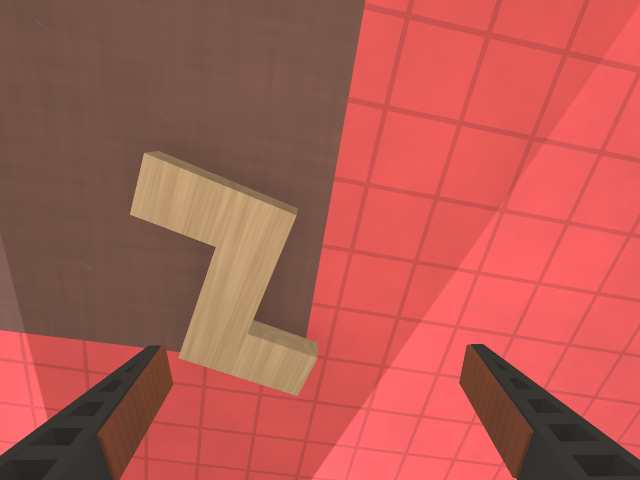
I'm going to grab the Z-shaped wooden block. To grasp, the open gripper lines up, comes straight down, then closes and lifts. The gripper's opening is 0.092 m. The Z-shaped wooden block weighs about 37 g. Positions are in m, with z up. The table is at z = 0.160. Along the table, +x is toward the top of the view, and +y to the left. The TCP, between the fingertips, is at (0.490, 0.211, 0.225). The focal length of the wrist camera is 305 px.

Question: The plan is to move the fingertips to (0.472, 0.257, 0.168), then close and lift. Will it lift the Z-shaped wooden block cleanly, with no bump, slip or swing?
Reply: Yes

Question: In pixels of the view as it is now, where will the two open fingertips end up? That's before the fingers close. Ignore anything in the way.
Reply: (136, 313) and (317, 312)
